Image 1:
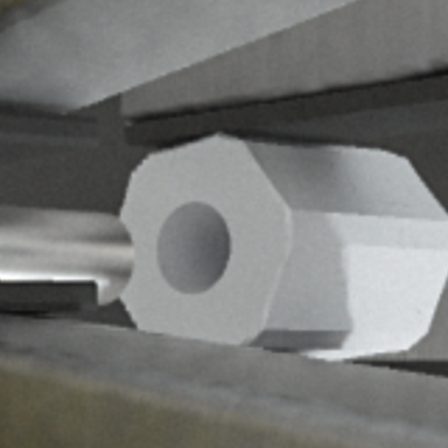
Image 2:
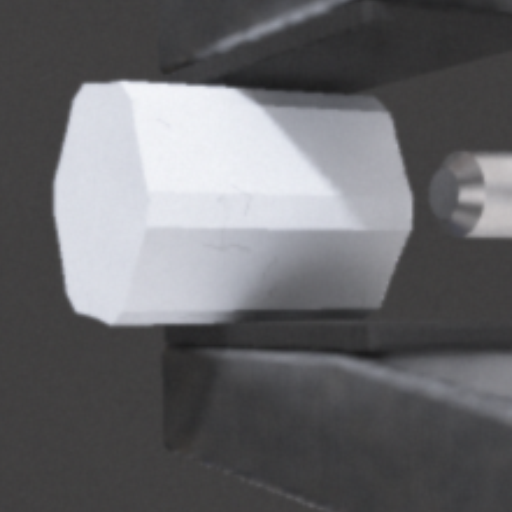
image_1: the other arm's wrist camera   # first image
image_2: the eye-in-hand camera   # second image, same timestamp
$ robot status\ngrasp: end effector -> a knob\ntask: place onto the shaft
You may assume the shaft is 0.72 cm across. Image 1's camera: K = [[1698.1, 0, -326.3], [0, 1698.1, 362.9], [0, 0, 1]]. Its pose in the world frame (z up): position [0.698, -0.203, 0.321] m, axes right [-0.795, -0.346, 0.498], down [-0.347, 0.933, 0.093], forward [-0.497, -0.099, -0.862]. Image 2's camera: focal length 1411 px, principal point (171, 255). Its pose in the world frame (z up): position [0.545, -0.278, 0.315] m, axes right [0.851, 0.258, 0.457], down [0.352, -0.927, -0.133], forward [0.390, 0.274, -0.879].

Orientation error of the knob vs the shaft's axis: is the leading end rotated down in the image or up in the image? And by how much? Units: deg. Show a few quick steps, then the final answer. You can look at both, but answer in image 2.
Leading end at (347, 206)
20 mm back along its center line: (116, 201)
If it were straight, that would be at (116, 201)
The difference has a component of 0.0 px down in the image
At about 13.47 px/mm, that's 0.0 / 13.47 = 0.0 mm
Its back end leans asin(0.0 / 20) = 0° that way
Answer: 0°
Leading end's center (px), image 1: (192, 248)
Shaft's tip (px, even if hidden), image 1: (111, 259)
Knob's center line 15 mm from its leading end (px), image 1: (310, 254)
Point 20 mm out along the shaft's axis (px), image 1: (277, 267)
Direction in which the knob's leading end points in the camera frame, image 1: [-0.84, 0.00, -0.55]
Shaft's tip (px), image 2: (443, 193)
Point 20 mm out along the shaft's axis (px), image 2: (228, 188)
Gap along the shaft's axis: 9.3 mm
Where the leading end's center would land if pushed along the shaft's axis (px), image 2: (444, 208)
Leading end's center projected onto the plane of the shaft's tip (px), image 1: (112, 243)
